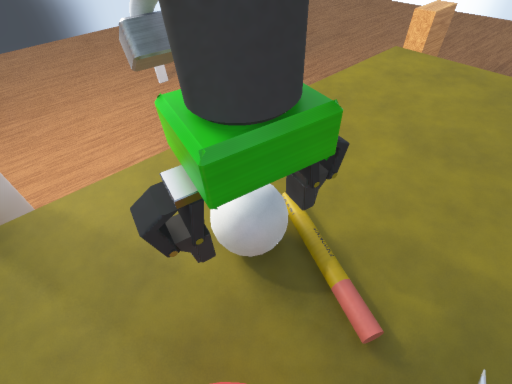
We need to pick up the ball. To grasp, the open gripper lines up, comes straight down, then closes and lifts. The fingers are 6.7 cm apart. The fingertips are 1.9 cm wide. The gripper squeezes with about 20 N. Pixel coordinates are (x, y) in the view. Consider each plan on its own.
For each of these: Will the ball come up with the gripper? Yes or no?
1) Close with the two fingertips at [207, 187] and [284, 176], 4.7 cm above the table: No
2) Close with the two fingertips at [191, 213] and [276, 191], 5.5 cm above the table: No
